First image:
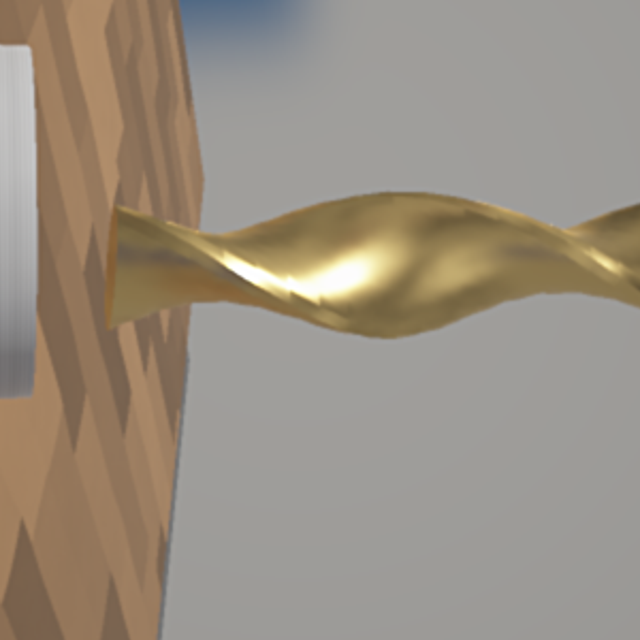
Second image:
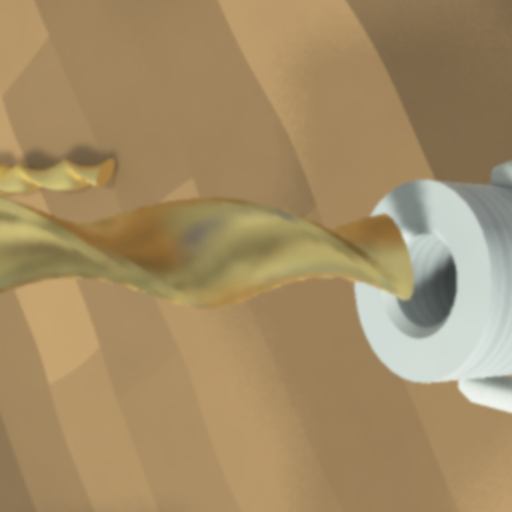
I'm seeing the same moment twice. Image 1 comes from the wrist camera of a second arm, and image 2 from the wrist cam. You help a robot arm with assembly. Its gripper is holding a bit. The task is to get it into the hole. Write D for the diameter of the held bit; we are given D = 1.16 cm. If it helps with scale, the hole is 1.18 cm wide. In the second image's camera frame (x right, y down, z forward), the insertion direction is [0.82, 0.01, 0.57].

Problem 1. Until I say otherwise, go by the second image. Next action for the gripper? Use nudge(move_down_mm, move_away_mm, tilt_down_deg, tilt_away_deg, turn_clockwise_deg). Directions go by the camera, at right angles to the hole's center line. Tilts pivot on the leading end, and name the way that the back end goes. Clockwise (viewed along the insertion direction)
nudge(3.0, 2.4, 0, 0, 0)
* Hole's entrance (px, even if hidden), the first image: (29, 222)
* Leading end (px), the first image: (110, 269)
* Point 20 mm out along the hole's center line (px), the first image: (294, 221)
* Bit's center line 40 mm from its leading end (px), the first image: (597, 261)
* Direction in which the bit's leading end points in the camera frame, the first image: [-0.96, 0.01, -0.28]
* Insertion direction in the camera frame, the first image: [-0.96, 0.01, -0.27]
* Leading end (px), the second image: (394, 255)
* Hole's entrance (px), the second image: (416, 280)
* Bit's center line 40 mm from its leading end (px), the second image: (63, 250)
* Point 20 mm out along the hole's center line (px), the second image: (282, 281)
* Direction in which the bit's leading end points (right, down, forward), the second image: [0.83, 0.01, 0.56]
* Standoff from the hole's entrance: 6 mm
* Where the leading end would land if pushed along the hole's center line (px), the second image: (429, 256)
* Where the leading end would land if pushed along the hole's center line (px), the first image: (30, 270)
